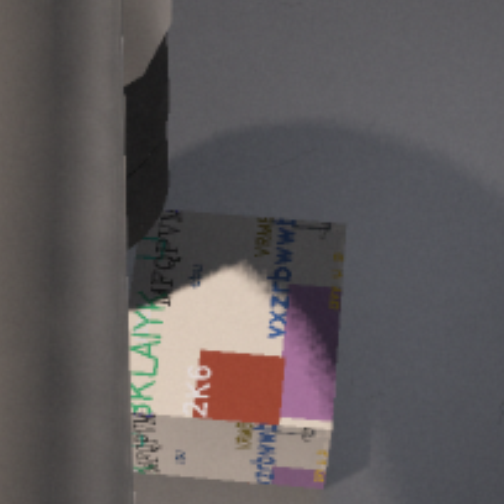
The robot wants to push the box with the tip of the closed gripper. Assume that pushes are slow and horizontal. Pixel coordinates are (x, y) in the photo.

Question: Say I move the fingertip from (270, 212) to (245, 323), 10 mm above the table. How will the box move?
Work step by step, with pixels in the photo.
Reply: In the photo, it goes mostly down.
The center of mass is at (232, 347). Projected to the push's height, it's at (232, 363).
The push's line passes through the center of mass.
Pushing down, through the center of mass, slides it with almost no turn.
Answer: It slides along with almost no turn.
